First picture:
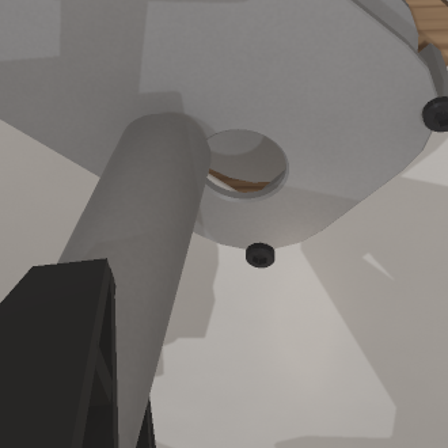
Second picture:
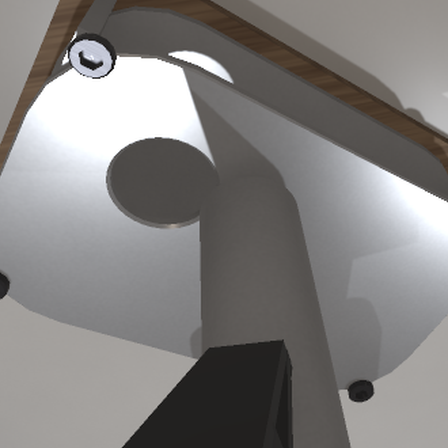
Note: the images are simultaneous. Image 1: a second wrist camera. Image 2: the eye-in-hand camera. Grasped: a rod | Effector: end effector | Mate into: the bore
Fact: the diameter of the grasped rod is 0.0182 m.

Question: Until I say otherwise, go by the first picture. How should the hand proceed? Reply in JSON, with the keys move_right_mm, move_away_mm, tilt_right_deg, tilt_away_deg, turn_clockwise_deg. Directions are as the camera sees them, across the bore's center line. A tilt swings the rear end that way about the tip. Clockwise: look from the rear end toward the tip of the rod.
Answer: {"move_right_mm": 15.2, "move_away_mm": 3.6, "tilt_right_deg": 3, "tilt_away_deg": 3, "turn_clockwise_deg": 0}
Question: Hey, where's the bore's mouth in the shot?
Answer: (240, 167)
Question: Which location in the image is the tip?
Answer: (167, 147)
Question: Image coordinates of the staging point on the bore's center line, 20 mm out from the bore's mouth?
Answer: (231, 241)
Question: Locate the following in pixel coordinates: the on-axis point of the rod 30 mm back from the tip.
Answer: (125, 257)
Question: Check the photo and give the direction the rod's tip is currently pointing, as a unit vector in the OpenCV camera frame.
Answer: [0.16, -0.56, 0.81]
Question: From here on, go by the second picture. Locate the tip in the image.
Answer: (249, 209)
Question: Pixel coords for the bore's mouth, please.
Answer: (164, 185)
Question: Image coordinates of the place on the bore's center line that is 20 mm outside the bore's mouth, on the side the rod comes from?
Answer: (153, 252)
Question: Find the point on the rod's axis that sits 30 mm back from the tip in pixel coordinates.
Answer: (263, 329)
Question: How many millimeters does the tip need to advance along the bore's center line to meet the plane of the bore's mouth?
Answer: 2.5 mm
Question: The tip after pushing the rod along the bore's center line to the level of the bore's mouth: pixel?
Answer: (248, 202)
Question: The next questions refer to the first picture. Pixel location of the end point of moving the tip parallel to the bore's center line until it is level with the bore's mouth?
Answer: (169, 139)
